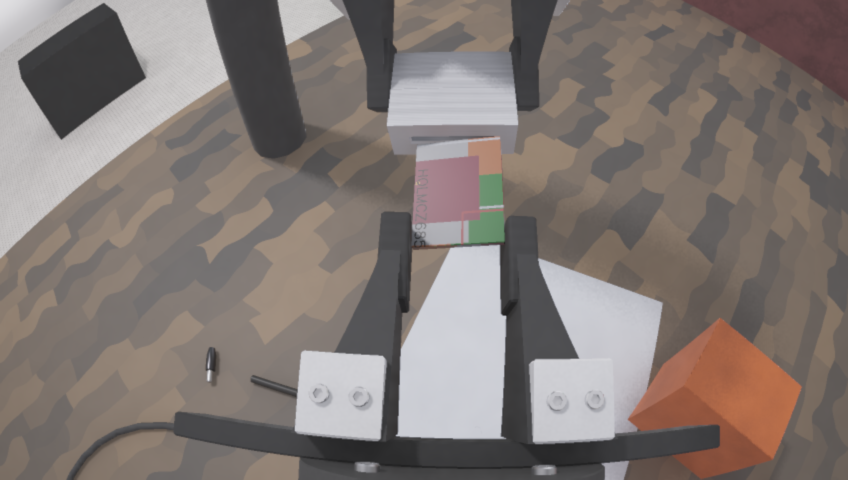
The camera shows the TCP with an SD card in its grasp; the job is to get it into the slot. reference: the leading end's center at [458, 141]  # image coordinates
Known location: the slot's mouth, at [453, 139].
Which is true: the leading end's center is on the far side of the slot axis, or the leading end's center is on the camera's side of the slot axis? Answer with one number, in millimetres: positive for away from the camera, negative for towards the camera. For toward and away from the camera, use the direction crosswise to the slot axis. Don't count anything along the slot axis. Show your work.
Leading end at [458, 141], slot at [453, 139]
Gap along the axis ≈ 2.5 mm
Pushed straight in, it lands at [458, 134]
Its miss has a component of 5.2 px towards the camera
Scale that way ≈ 1.97 px/mm
Offset = 5.2 / 1.97 = 2.6 mm
Answer: -2.6

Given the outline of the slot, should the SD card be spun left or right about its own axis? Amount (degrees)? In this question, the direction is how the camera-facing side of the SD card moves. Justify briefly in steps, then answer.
Across its leading end, its midline runs from [418, 146] to [500, 137]
Matched to the slot, that would run from [416, 142] to [500, 142]
So it's rolled about 10° left
Answer: 10° right

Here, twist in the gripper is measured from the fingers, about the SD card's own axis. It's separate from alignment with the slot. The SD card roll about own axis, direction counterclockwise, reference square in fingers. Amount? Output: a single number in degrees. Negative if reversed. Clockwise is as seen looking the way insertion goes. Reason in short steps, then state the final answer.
Across its leading end, its midline runs from [418, 146] to [500, 137]
Square in the fingers, that would run from [416, 140] to [500, 143]
So it's rolled about 14° counterclockwise
Answer: 14
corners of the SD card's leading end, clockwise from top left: [417, 144], [499, 135], [500, 140], [418, 148]
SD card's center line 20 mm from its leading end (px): [458, 204]
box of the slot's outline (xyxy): [411, 137, 494, 142]
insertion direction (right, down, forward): [0.04, -0.92, 0.38]
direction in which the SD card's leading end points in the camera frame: [0.04, -0.92, 0.38]
